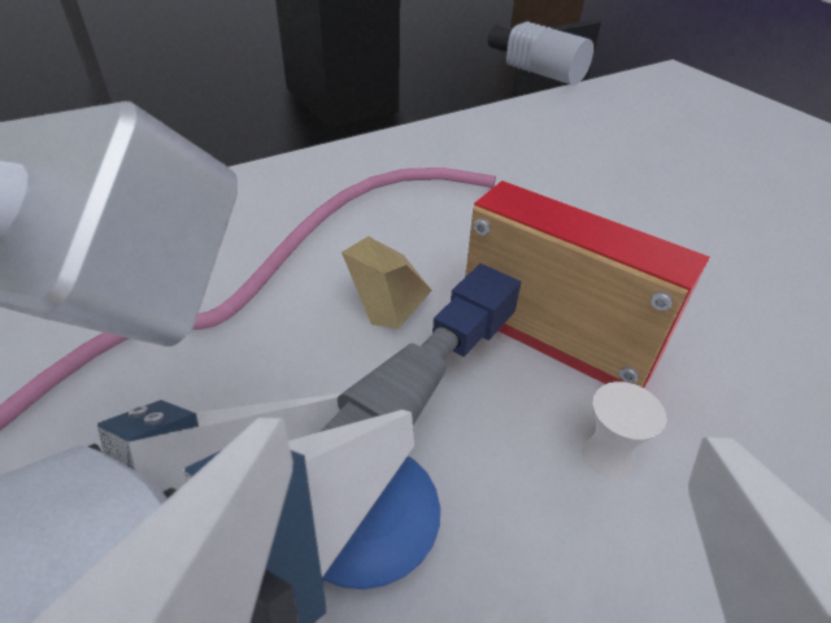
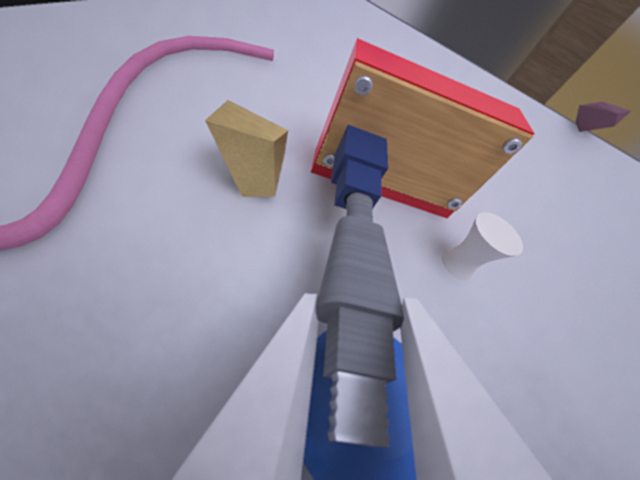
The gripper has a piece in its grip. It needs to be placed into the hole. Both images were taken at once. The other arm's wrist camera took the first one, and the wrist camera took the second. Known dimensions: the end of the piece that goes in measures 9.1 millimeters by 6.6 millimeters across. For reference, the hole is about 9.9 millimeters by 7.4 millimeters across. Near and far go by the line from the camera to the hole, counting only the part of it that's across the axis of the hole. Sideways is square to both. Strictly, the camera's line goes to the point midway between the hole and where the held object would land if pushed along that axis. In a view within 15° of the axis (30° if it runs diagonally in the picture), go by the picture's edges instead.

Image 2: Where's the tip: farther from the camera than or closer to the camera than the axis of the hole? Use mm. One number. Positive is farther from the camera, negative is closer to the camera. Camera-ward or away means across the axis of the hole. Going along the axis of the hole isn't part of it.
-1.6
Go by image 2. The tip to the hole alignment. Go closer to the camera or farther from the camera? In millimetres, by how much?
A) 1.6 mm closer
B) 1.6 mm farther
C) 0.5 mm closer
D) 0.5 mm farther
B
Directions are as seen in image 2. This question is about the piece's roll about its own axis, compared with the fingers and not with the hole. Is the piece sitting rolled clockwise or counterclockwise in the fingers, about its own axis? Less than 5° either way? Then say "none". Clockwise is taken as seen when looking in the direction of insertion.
Clockwise
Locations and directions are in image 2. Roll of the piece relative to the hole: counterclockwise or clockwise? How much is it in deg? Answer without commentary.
1° clockwise
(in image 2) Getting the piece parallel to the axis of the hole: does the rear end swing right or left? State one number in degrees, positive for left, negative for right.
2
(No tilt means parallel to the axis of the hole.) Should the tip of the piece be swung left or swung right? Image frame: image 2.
It should be swung right.
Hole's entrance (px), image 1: (448, 337)
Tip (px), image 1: (447, 336)
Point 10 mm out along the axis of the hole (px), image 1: (432, 354)
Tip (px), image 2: (359, 200)
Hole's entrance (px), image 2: (357, 201)
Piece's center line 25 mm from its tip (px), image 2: (359, 258)
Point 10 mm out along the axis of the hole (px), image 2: (356, 221)
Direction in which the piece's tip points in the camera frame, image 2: [0.09, -0.78, 0.62]
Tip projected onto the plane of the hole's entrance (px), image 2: (359, 197)
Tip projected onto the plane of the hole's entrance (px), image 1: (449, 334)
